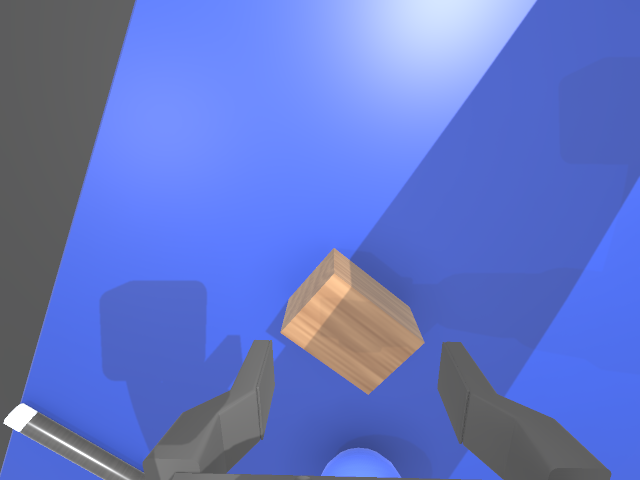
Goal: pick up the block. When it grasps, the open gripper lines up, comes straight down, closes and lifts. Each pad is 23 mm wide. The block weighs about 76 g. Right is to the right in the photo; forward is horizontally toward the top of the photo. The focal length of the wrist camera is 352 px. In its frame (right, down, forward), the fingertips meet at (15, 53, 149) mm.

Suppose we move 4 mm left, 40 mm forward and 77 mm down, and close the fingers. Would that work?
No.

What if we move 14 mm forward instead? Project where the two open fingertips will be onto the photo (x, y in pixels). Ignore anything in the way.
(272, 335) and (443, 337)

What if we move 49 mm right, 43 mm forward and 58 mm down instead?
(377, 229) and (508, 229)

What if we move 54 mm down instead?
(288, 302) and (411, 302)

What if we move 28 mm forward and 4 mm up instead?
(268, 311) and (450, 312)

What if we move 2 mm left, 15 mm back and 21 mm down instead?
(277, 361) and (419, 363)

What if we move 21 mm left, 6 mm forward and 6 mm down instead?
(227, 341) and (388, 343)
